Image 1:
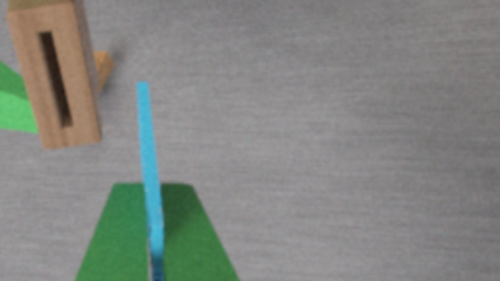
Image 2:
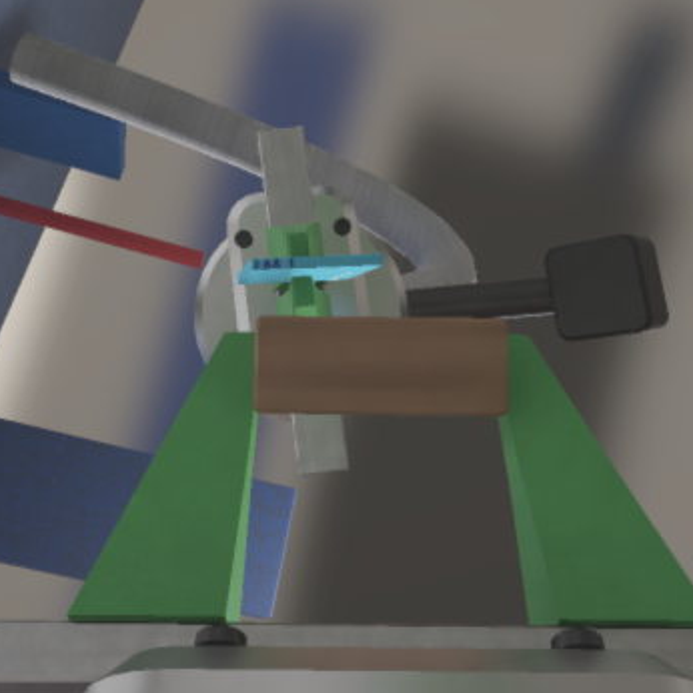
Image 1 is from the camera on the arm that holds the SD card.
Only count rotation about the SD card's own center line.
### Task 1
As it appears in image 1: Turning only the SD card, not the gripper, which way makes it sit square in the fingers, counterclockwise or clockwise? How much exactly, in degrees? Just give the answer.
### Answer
Clockwise, 4°

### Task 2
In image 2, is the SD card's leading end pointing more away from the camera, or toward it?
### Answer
Toward
